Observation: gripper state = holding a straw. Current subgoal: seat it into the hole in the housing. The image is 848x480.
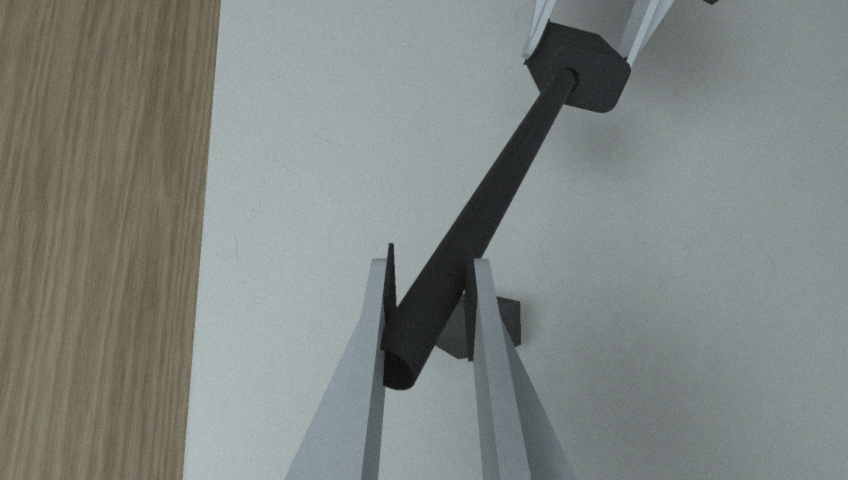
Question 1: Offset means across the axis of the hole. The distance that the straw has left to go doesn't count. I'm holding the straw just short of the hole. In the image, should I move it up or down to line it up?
down
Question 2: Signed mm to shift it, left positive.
-1.9 mm
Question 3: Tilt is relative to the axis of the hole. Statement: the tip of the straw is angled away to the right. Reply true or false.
true
